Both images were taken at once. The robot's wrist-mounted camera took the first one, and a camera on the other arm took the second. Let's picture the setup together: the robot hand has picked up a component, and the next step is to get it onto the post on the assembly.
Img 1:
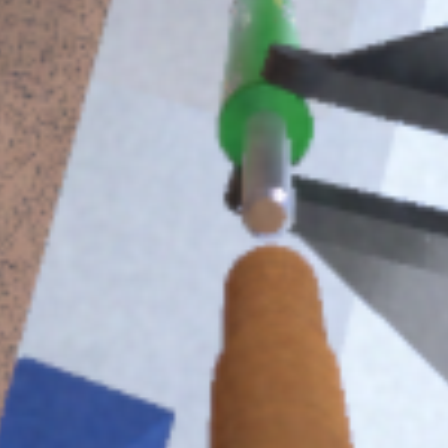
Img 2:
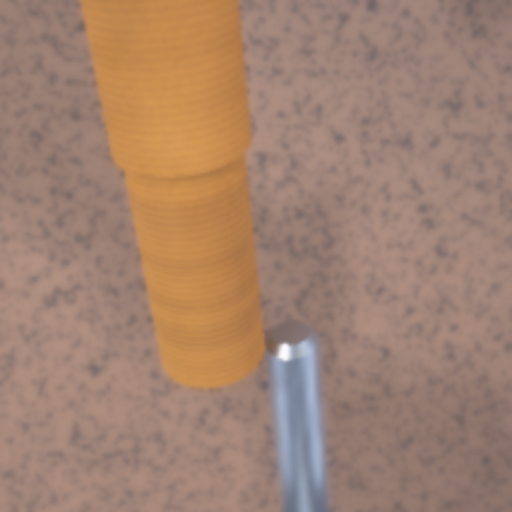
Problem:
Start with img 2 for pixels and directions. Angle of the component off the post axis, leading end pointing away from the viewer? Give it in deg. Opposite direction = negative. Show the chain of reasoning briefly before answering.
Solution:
If it were straight, the component would be seen about 49° from end-on
It's seen about 48° from end-on
Its back end leans 49 - 48 = 1° toward the viewer, so its leading end points away from the viewer
=> 1
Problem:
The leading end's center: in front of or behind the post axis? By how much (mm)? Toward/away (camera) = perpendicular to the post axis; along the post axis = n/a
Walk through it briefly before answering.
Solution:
Img 2: leading end at (213, 352), post at (290, 332)
Img 1: leading end at (271, 291), post at (267, 216)
Let g be the gap along the axis, d the offset away from img 2's camera, and s the offset to the right in img 2
s ≈ -7.3 mm
In img 2 it looks -1.2 mm out along the axis: 0.76 g + 0.64 d + 0.05 s = -1.2
In img 1 it looks 0.2 mm across the axis (right is positive): -0.98 d + 0.18 s = 0.2
Solving: g = 0.2 mm, d = -1.5 mm
=> 1.5 mm in front
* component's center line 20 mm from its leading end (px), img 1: (276, 377)
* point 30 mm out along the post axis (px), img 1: (270, 338)
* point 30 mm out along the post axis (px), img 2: (262, 16)
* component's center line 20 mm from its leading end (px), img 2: (184, 156)
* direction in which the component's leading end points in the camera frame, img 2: [0.06, 0.88, 0.48]
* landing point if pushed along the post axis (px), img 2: (214, 354)
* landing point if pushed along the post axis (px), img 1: (271, 290)
